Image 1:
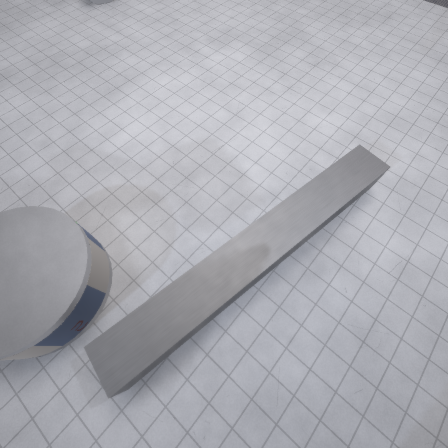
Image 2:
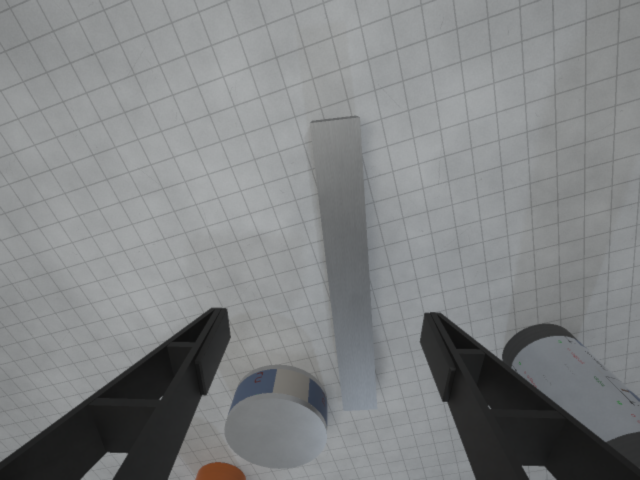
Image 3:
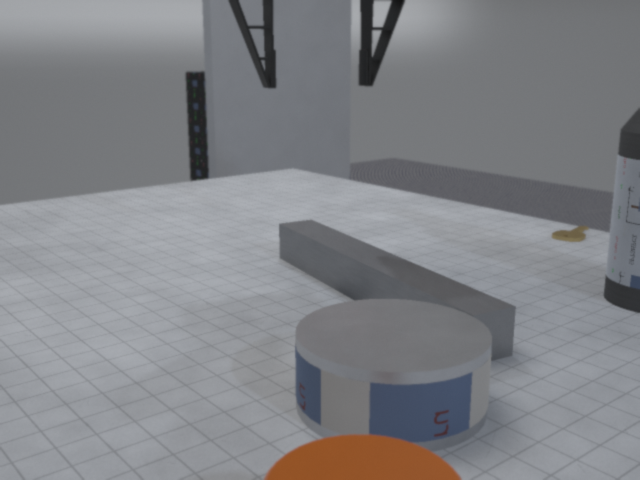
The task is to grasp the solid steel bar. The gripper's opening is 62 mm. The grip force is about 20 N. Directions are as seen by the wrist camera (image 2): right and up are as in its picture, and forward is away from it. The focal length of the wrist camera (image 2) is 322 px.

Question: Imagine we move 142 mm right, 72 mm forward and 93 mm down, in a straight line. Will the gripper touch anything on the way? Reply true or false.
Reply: true

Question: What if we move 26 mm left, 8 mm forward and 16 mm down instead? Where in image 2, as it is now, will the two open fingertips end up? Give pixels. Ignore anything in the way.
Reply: (163, 361) and (339, 366)

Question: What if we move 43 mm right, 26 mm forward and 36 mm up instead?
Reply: (354, 217) and (509, 220)

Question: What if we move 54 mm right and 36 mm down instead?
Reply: (396, 434) and (590, 440)

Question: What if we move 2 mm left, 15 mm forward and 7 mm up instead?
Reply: (234, 294) and (402, 298)
